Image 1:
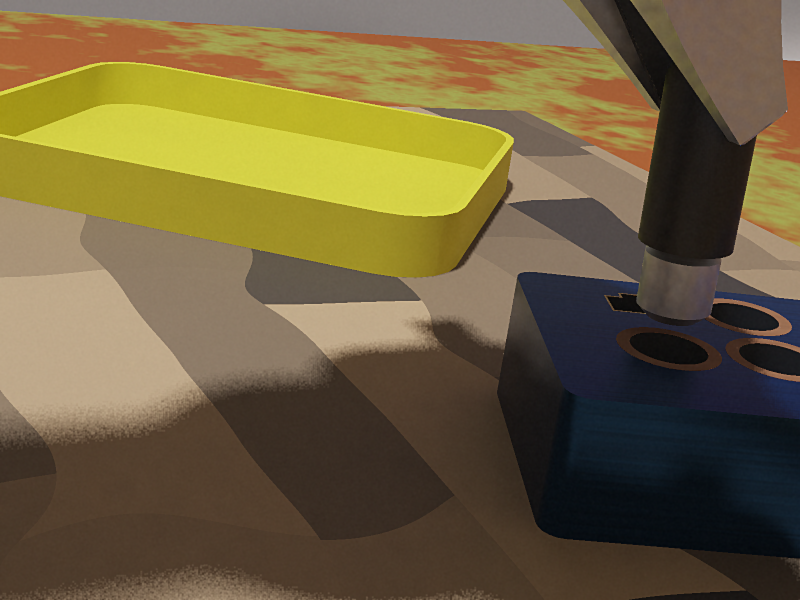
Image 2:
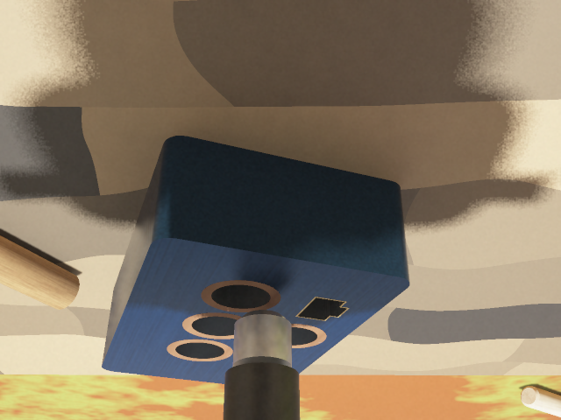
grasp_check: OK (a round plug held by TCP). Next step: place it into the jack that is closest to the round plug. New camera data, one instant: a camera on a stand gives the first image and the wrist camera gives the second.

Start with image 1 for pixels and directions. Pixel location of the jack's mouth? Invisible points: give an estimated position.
(668, 348)
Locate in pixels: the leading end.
(671, 316)
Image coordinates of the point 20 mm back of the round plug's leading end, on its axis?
(691, 210)
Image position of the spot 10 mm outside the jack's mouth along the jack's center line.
(680, 296)
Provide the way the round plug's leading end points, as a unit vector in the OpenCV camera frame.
[-0.09, 0.93, 0.36]
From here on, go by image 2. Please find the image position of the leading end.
(263, 318)
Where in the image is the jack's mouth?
(241, 297)
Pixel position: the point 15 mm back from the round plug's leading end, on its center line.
(262, 379)
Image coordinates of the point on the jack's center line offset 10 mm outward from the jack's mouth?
(239, 337)
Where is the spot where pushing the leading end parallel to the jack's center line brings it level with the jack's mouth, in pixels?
(263, 302)
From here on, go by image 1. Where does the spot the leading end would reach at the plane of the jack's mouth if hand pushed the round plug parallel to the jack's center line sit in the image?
(667, 335)
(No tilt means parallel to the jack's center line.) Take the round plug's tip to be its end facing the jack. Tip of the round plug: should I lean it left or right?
Left.
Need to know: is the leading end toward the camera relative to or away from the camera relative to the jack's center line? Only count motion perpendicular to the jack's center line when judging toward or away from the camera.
Away
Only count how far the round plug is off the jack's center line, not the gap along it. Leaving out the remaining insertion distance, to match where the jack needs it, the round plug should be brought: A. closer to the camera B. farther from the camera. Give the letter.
A
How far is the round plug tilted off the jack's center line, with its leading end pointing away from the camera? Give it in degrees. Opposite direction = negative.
0.7
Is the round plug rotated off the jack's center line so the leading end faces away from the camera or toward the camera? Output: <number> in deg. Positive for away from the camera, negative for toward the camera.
0.7
